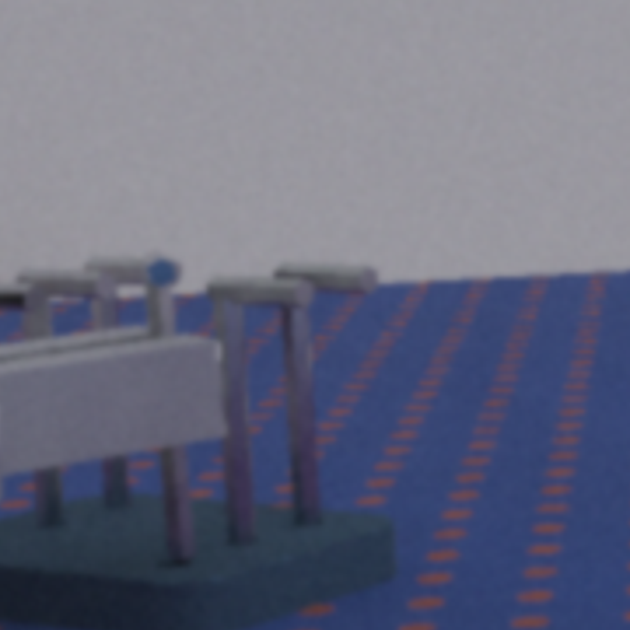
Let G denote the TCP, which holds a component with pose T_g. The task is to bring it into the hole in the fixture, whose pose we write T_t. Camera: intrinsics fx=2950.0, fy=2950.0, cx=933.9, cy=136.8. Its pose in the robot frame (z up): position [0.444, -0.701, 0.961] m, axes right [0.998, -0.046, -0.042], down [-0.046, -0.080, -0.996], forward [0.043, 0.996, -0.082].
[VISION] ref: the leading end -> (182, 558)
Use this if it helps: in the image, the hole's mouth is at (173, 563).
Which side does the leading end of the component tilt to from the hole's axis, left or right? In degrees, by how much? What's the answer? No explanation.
right, 1°
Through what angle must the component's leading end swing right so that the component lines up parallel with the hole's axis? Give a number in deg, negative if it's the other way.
-1
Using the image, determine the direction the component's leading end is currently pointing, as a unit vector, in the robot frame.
[0.03, -0.02, -1.00]
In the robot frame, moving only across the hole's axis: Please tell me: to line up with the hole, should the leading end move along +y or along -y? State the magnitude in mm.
Can't tell exactly from this view: probably between 8.0 mm -y and 2.0 mm +y. I'd look again from closer, or from another side.
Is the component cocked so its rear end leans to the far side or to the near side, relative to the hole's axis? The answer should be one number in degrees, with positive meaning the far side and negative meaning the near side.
2
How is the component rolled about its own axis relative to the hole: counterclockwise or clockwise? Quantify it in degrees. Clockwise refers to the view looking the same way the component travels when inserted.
Can't tell exactly from this view: somewhere between 18° clockwise and 35° counterclockwise. A closer look or another angle would help.
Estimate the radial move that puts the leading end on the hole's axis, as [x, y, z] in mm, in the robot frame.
[-0.9, -3.7, 0.0]
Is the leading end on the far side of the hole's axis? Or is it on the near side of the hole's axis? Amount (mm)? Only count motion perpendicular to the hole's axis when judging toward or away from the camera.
Hard to tell from this view: probably between 4.0 mm to the near side and 10.0 mm to the far side. I'd look again from closer, or from another side.
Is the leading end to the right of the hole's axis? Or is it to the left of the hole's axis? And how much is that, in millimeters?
right, 1.7 mm
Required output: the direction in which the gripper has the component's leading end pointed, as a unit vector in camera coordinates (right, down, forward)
[0.07, 1.00, 0.06]
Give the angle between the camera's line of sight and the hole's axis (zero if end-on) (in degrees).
78°
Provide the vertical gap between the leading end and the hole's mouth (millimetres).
0.2 mm
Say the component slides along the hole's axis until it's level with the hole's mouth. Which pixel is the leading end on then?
(182, 559)
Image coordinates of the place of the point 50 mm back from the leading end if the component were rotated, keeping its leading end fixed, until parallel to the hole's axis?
(166, 315)
